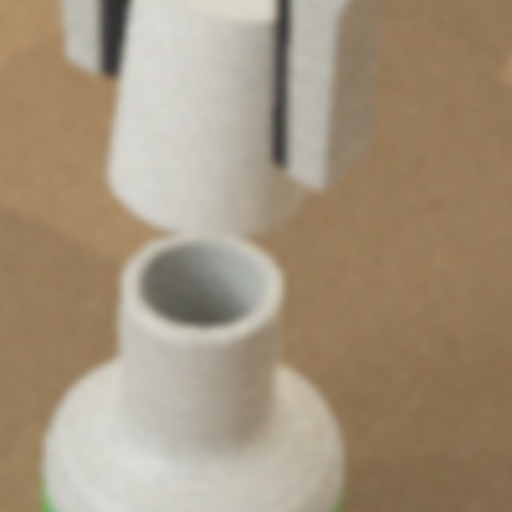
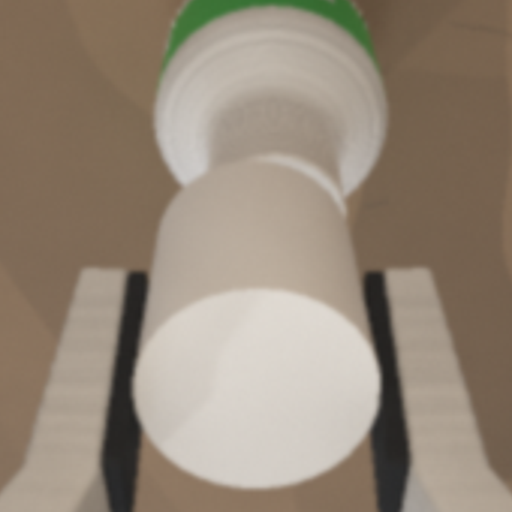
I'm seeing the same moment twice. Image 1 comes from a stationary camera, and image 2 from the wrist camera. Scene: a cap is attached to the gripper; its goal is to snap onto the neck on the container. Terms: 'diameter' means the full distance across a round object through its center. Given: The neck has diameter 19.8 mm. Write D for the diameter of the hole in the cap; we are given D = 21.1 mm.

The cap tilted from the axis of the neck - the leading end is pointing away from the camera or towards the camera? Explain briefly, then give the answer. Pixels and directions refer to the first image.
If it were straight, the cap would be seen about 50° from end-on
It's seen about 56° from end-on
Its rear end leans 56 - 50 = 6° away from the camera, so its leading end points towards the camera
Final answer: towards

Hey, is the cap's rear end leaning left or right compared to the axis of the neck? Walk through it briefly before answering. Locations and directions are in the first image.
Leading end at (206, 181)
20 mm back along its center line: (227, 45)
If it were straight, that would be at (212, 54)
The difference has a component of 14.5 px right
At about 8.28 px/mm, that's 14.5 / 8.28 = 1.8 mm
Its rear end leans asin(1.8 / 20) = 5° that way, so its leading end points left
Final answer: right

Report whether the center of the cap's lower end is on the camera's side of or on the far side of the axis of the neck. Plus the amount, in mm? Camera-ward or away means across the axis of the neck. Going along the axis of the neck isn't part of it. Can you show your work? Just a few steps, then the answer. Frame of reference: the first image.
The first image: leading end at (206, 181), neck at (202, 284)
The second image: leading end at (253, 248), neck at (274, 219)
Let g be the gap along the axis, d the offset away from the first image's camera, and s the offset to the right in the first image
s ≈ -0.1 mm
In the first image it looks 12.4 mm out along the axis: 0.75 g + 0.67 d = 12.4
In the second image it looks 3.6 mm out along the axis: 0.55 g - 0.69 d - 0.47 s = 3.6
Solving: g = 12.3 mm, d = 4.7 mm
Final answer: 4.7 mm to the far side
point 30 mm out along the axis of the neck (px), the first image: (211, 94)
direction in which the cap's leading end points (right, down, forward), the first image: [-0.15, 0.89, 0.43]
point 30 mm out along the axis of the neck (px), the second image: (279, 365)
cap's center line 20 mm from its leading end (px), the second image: (255, 334)
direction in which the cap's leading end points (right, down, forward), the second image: [-0.01, -0.43, 0.90]
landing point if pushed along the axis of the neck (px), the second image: (253, 196)
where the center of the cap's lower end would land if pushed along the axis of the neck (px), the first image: (203, 258)
